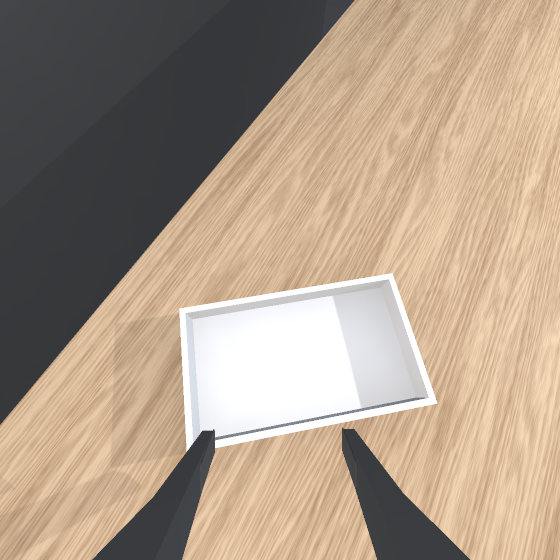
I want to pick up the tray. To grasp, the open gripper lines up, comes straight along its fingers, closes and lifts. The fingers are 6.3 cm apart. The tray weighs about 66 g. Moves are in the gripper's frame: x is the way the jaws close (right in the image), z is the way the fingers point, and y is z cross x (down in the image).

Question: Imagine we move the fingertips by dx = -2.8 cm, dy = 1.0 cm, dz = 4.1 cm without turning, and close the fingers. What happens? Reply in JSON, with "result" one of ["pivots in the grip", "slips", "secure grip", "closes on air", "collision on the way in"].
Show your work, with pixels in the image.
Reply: Open fingertips: (185, 416) and (284, 415)
Their height above the table: 0.8 cm
Way in: a finger hits the tray at (285, 434).
Answer: {"result": "collision on the way in"}

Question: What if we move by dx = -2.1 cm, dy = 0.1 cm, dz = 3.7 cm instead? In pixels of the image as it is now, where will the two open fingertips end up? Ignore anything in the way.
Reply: (194, 405) and (295, 404)

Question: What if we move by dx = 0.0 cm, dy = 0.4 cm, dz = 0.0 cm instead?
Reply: (215, 448) and (341, 446)

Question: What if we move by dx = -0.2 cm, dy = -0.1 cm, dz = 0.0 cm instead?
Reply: (211, 437) and (338, 436)

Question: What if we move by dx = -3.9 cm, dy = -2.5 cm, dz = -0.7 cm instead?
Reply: (127, 398) and (262, 397)

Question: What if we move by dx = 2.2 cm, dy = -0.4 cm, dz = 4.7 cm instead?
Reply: (263, 390) and (359, 389)

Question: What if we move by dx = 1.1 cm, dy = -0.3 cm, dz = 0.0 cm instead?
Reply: (237, 433) and (364, 431)

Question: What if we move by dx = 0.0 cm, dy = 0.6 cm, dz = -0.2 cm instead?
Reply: (214, 455) and (342, 453)
